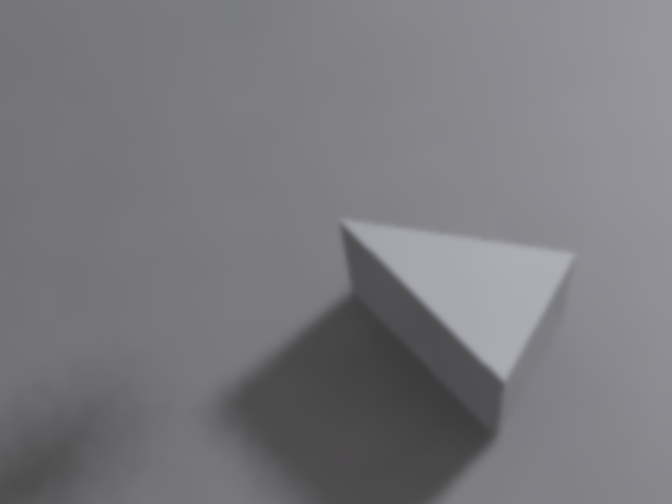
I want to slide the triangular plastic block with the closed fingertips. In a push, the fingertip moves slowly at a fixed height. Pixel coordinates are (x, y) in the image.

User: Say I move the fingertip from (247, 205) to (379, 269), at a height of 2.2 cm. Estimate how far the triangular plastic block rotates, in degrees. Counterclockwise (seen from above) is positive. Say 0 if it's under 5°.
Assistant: 0
